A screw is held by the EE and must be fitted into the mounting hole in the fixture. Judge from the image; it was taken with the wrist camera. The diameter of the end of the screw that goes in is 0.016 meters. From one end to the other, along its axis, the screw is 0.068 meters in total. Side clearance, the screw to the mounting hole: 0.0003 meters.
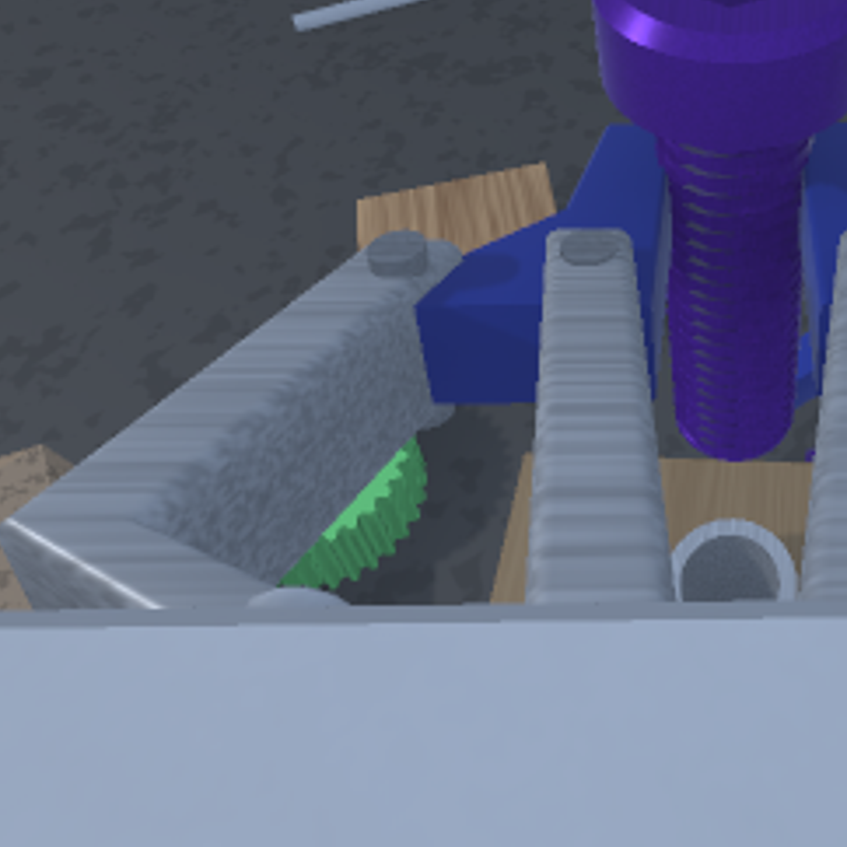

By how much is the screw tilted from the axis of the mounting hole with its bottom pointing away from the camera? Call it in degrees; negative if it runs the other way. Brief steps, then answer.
If it were straight, the screw would be seen about 33° from end-on
It's seen about 33° from end-on
Its back end leans 33 - 33 = 0°
So: 0

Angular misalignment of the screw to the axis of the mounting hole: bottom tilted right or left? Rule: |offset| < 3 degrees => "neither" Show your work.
Bottom at (735, 409)
50 mm back along its center line: (734, 120)
If it were straight, that would be at (733, 120)
The difference has a component of 1.2 px right
At about 10.24 px/mm, that's 1.2 / 10.24 = 0.1 mm
Its back end leans asin(0.1 / 50) = 0° that way
So: neither

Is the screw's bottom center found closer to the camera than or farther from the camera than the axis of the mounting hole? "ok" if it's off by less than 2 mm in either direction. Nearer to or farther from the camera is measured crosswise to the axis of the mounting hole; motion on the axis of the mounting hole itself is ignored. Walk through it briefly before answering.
Bottom at (735, 409), mounting hole at (729, 583)
Gap along the axis ≈ 51.9 mm
Pushed straight in, it lands at (736, 586)
Its miss has a component of 2.7 px closer to the camera
Scale that way ≈ 6.11 px/mm
Offset = 2.7 / 6.11 = 0.4 mm
So: ok

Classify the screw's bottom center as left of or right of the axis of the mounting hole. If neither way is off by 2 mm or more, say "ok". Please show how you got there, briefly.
Bottom at (735, 409), mounting hole at (729, 583)
Gap along the axis ≈ 51.9 mm
Pushed straight in, it lands at (736, 586)
Its miss has a component of 6.2 px right
Scale that way ≈ 6.02 px/mm
Offset = 6.2 / 6.02 = 1.0 mm
So: ok
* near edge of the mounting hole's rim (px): (730, 636)
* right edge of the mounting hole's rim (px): (779, 582)
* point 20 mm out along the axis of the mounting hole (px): (729, 524)
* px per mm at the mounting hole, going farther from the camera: 6.1
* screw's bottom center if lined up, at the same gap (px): (727, 407)
